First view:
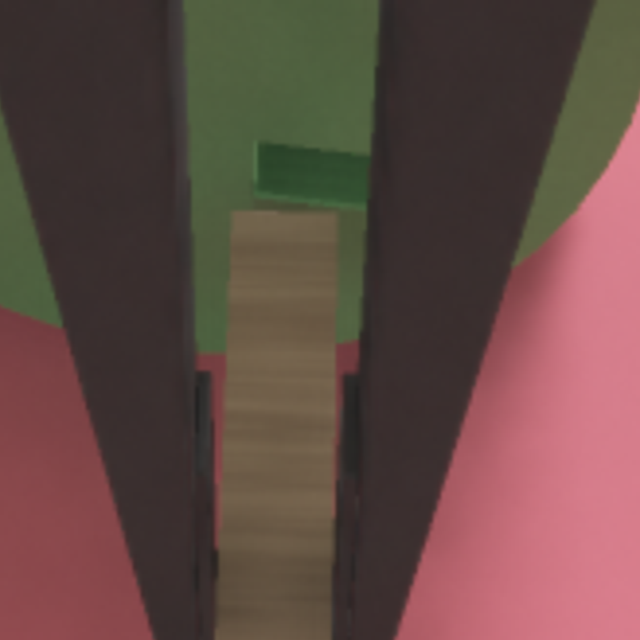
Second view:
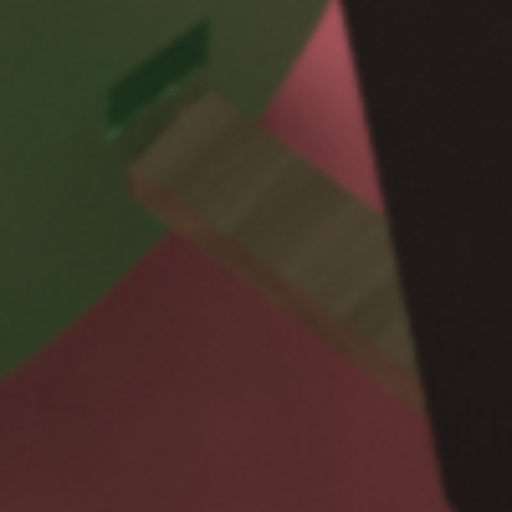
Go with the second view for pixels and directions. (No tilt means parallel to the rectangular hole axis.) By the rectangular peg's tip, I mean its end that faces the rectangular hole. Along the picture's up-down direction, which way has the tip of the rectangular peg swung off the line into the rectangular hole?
Downward
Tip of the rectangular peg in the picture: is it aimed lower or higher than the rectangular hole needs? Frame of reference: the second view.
lower
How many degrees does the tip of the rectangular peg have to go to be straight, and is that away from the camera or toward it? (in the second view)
5.4°, away from the camera
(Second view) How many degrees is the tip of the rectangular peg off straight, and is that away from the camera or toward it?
5.4°, toward the camera
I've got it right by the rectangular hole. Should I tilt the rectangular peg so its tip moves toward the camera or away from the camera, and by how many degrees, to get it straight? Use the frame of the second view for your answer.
Tip away from the camera, 5.4°
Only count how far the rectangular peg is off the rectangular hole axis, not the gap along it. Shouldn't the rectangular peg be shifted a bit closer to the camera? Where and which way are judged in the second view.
Yes
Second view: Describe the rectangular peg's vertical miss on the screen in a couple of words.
Too far down
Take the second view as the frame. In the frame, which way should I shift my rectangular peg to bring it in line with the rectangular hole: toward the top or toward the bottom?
top
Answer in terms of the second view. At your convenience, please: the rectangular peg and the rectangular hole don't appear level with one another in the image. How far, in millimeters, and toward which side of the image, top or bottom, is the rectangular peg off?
Toward the bottom, 3 mm
